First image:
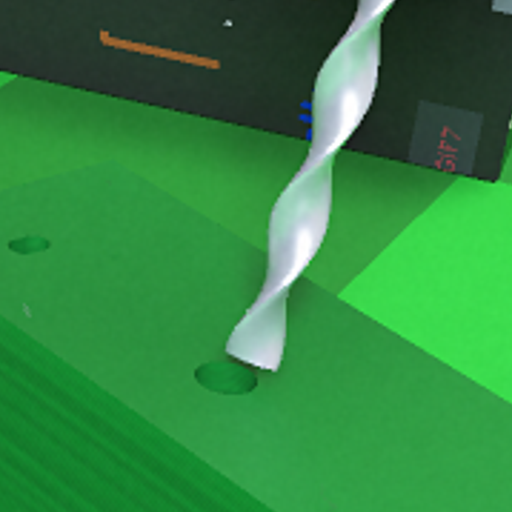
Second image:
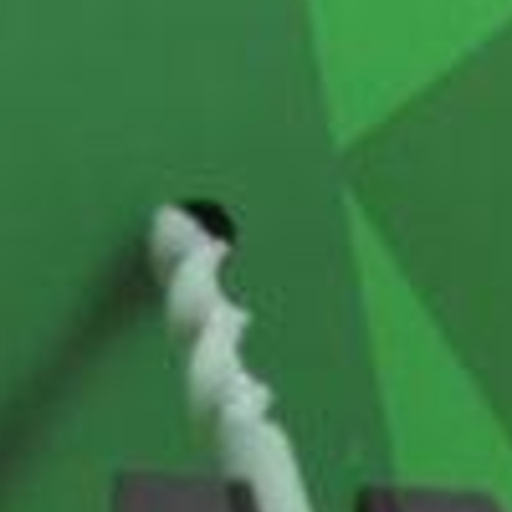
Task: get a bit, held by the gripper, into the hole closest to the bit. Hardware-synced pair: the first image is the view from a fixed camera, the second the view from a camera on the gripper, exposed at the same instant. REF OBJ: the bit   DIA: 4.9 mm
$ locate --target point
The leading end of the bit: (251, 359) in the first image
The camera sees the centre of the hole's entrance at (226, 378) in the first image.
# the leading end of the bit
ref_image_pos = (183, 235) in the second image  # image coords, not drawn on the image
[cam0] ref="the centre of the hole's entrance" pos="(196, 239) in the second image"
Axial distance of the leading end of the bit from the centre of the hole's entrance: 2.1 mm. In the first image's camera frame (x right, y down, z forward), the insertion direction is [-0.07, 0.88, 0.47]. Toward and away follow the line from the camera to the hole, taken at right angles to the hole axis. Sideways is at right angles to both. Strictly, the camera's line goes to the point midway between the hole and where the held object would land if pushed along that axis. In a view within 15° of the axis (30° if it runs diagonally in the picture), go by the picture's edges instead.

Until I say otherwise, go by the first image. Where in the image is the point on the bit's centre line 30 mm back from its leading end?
(363, 33)
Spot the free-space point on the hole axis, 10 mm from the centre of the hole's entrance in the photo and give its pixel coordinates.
(242, 278)
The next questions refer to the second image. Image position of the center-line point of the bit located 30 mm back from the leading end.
(231, 412)
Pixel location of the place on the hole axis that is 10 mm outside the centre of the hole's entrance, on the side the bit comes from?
(253, 274)
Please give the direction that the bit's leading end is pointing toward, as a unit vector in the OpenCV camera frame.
[-0.03, -0.29, 0.96]
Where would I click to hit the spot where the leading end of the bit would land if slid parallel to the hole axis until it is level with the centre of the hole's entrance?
(172, 228)
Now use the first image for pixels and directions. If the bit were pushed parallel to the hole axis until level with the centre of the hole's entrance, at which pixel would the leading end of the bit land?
(247, 380)
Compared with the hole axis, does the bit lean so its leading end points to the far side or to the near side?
near side
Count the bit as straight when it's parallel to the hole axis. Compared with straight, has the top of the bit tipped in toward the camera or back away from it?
It has tipped 14 degrees back away from the camera.
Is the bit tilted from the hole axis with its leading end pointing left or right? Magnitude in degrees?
left, 9 deg
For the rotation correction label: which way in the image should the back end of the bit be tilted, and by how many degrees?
Left, 9°
